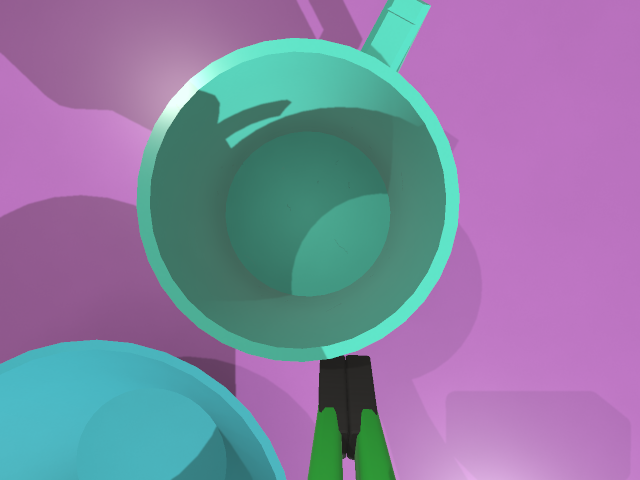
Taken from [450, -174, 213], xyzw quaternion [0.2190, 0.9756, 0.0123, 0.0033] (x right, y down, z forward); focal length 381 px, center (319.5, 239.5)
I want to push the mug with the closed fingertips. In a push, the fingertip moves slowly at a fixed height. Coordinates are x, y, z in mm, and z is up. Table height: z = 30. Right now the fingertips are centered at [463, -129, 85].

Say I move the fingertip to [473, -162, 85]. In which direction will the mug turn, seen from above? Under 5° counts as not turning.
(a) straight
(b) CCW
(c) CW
c
